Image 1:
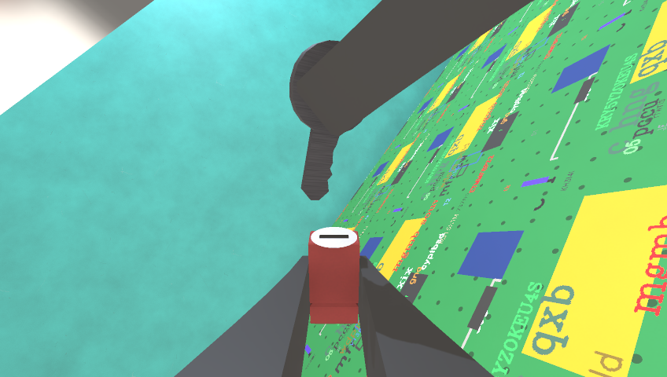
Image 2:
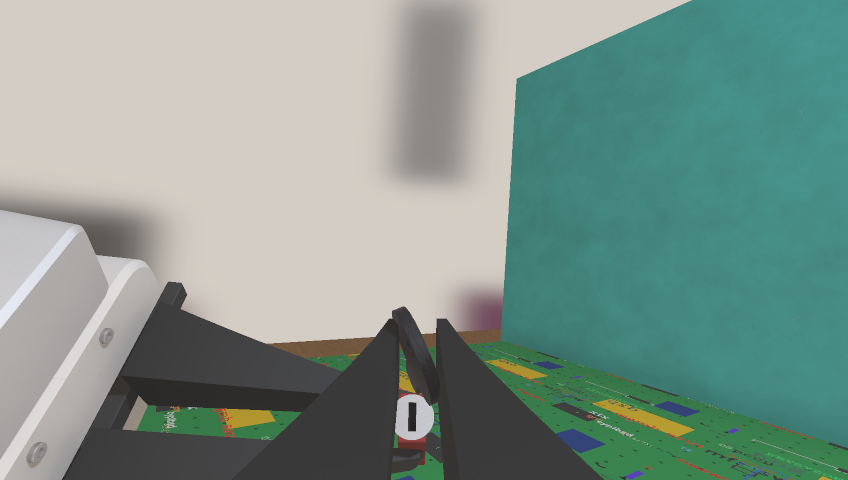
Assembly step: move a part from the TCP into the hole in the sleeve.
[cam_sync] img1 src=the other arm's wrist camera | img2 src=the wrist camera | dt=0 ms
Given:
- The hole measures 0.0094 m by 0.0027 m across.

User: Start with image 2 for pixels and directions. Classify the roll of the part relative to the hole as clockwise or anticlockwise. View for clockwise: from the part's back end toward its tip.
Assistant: anticlockwise
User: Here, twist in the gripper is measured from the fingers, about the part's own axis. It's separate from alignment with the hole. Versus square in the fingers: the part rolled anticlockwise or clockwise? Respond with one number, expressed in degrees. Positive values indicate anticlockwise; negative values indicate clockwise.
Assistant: 24
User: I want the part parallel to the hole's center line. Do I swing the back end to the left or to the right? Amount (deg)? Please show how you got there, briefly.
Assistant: Tip at (414, 382)
30 mm back along its center line: (415, 358)
If it were straight, that would be at (413, 337)
The difference has a component of 1.5 px to the right
At about 3.8 px/mm, that's 1.5 / 3.8 = 0.4 mm
Its back end leans asin(0.4 / 30) = 1° that way, so its tip points to the left
=> 1° left
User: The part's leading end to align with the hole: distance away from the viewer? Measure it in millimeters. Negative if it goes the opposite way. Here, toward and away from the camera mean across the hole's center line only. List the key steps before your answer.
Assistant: Image 2: tip at (414, 382), hole at (412, 416)
Image 1: tip at (313, 199), hole at (334, 236)
Let g be the gap along the axis, d the offset away from image 2's camera, and s the offset to the right in image 2
s ≈ 0.9 mm
In image 2 it looks 9.9 mm out along the axis: 0.31 g + 0.95 d - 0.01 s = 9.9
In image 1 it looks 11.5 mm out along the axis: 0.9 g - 0.02 d + 0.45 s = 11.5
Solving: g = 12.5 mm, d = 6.4 mm
=> -6.4
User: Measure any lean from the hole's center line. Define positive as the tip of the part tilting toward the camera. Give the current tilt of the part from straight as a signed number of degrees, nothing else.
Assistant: -11
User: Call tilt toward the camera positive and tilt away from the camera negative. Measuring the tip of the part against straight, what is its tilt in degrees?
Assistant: -11°
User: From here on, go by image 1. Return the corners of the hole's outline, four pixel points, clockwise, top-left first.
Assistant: (319, 234), (348, 234), (348, 238), (319, 238)
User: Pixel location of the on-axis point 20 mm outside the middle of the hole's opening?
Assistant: (334, 176)
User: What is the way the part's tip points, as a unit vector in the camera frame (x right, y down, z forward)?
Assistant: [-0.19, 0.94, 0.28]
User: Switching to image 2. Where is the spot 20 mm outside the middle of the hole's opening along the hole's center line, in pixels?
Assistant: (411, 393)
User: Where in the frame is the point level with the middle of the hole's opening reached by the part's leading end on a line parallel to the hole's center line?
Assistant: (414, 397)
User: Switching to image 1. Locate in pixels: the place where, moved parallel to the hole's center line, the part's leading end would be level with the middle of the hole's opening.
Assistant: (314, 235)
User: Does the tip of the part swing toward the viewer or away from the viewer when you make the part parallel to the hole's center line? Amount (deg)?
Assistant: 1° away
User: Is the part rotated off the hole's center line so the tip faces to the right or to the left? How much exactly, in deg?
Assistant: 11° left
